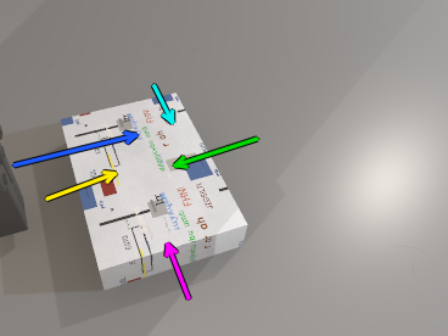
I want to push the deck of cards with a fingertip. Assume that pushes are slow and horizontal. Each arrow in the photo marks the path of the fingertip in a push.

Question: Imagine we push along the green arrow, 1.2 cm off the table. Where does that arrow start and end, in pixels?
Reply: From [256, 138] to [175, 165]

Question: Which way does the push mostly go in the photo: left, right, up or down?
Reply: left

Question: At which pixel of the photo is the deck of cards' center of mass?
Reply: [144, 178]

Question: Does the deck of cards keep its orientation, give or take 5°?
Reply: Yes
